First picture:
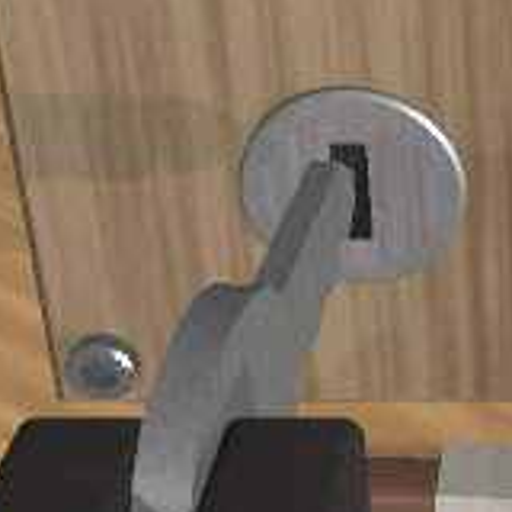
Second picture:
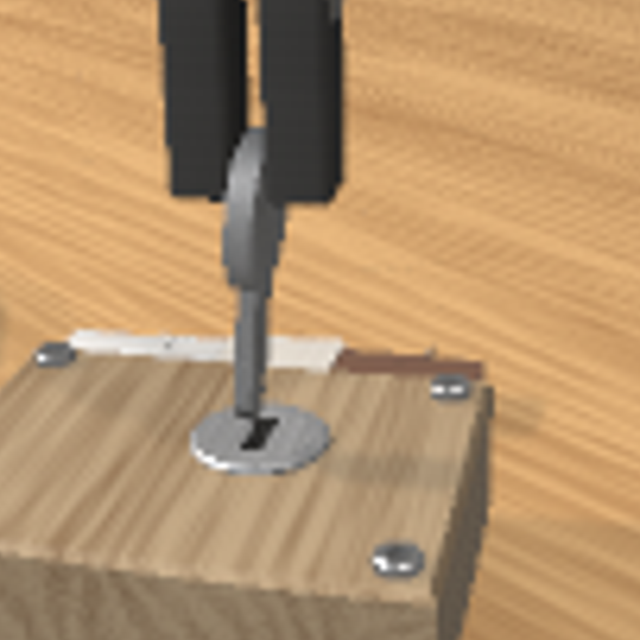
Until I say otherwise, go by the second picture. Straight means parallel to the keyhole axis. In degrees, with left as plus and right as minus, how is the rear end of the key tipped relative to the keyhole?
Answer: -4°
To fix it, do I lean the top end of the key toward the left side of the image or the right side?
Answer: Left side
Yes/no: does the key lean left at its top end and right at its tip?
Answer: no
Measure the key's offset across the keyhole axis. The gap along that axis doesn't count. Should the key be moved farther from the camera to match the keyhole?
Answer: Yes
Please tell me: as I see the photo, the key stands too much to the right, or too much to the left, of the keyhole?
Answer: Too much to the left
